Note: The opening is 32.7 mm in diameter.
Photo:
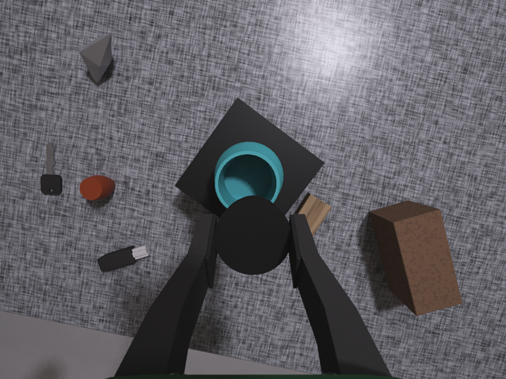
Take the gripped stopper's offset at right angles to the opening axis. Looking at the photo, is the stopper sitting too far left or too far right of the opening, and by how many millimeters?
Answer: Too far right, 3.1 mm
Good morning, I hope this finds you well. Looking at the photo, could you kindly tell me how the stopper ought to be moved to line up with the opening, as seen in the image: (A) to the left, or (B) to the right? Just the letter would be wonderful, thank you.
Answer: A
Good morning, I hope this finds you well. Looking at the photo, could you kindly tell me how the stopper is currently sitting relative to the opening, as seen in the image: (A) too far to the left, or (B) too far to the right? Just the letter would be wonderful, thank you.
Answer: B
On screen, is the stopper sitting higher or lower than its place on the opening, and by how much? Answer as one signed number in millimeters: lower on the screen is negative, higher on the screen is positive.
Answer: -20.4 mm
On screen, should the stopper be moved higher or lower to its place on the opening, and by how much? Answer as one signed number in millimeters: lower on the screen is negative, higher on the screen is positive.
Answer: +20.4 mm
